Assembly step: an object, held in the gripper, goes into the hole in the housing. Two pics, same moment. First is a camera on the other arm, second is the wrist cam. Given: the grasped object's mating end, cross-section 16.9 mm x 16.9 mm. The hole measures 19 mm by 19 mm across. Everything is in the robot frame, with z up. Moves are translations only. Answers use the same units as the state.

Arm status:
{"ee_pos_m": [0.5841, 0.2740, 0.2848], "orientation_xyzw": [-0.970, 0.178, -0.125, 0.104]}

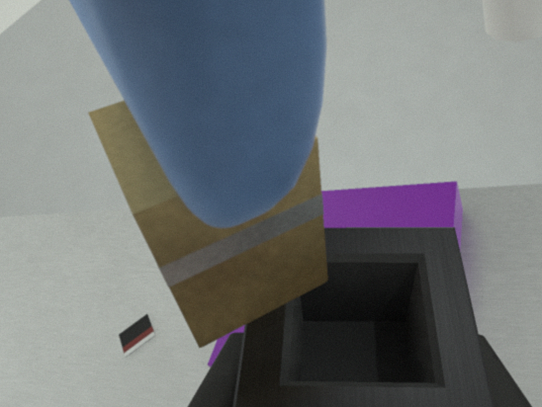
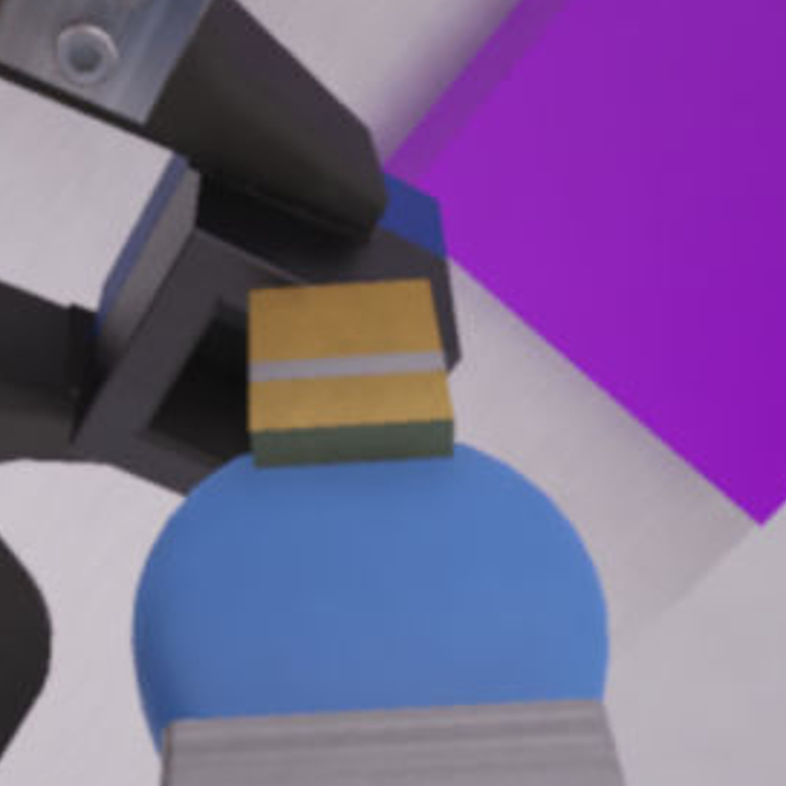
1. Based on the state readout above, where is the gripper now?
[0.5841, 0.2740, 0.2848]
